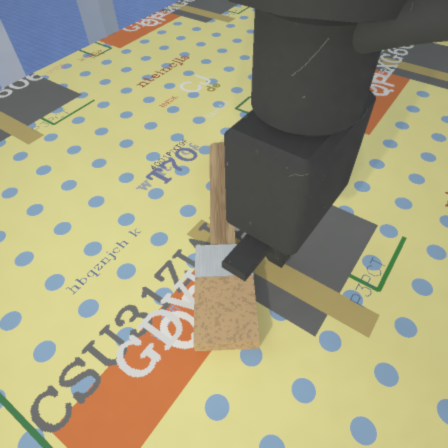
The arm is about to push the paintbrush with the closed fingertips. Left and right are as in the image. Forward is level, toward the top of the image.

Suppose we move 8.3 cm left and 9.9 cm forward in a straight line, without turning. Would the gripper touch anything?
Yes
